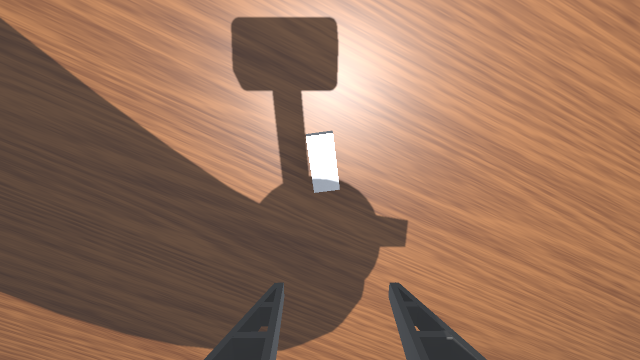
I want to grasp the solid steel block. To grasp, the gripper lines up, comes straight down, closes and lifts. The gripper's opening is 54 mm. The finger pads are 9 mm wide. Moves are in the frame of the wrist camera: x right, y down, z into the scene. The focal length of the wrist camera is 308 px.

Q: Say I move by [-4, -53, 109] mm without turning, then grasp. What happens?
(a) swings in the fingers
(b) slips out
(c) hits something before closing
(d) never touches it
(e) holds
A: e

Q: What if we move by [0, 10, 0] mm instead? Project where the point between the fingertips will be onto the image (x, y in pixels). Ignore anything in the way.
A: [336, 308]

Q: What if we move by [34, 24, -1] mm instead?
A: [403, 337]

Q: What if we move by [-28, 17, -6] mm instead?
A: [280, 327]

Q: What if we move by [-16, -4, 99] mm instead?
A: [311, 242]
